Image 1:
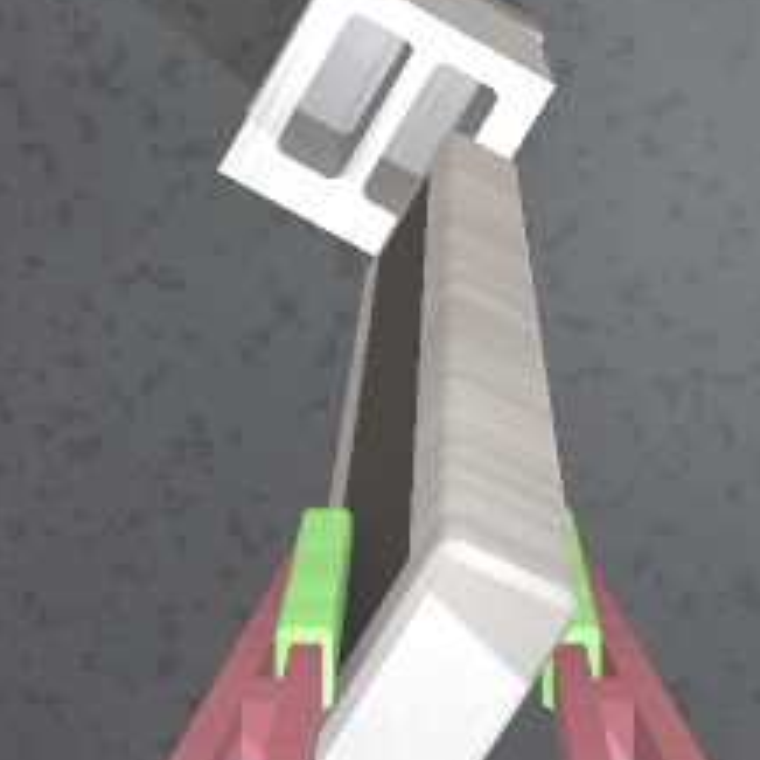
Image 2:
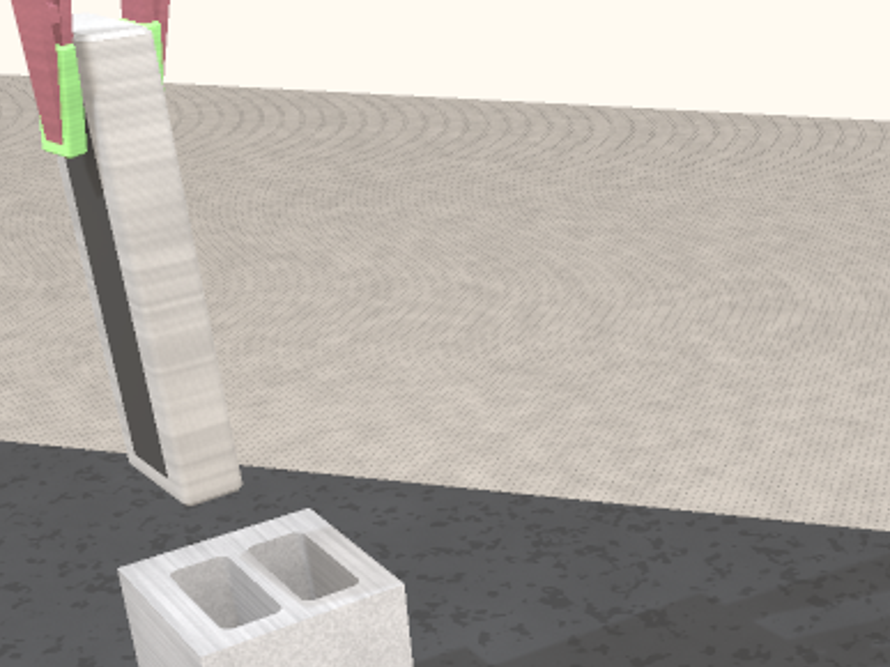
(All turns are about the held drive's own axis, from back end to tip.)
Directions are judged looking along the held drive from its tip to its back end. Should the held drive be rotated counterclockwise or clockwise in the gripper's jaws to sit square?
clockwise
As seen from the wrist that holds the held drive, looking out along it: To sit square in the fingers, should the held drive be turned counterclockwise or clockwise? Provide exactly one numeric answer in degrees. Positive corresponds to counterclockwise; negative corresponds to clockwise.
28
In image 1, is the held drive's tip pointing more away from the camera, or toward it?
away
